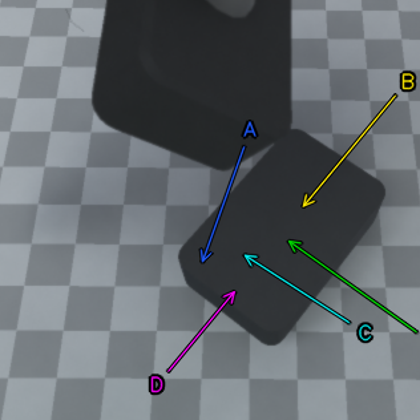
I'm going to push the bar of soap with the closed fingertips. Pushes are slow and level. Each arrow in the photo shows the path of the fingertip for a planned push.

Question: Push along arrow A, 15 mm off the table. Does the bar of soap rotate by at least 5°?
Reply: Yes
